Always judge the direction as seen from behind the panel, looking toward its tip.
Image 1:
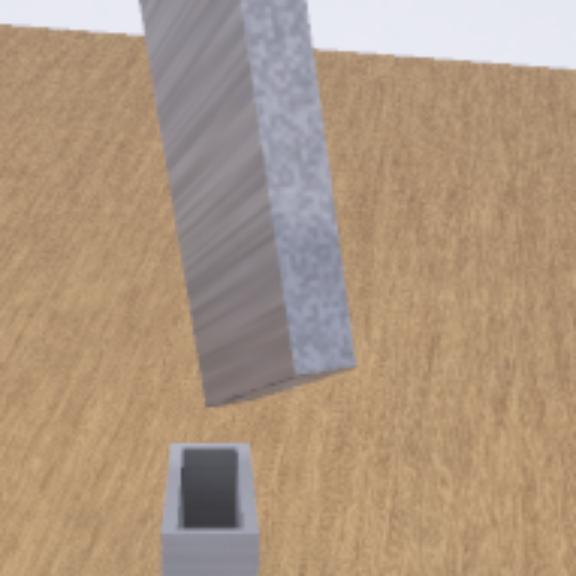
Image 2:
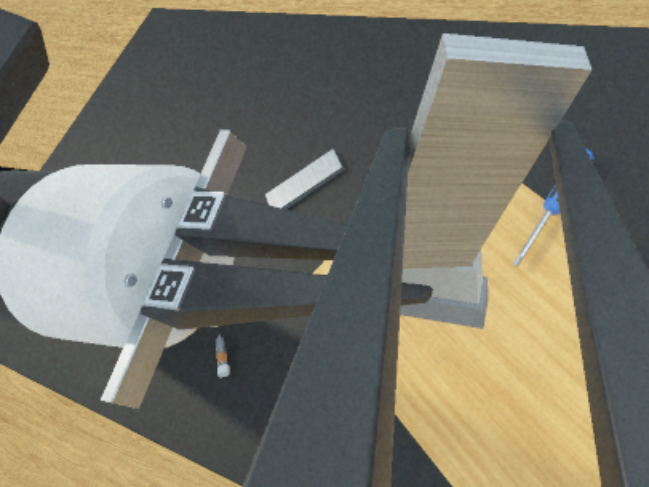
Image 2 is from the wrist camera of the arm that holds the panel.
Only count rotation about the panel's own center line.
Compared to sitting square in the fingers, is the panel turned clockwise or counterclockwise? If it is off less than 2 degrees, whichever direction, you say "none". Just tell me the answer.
counterclockwise
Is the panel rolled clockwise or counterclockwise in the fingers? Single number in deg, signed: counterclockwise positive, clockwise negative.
8
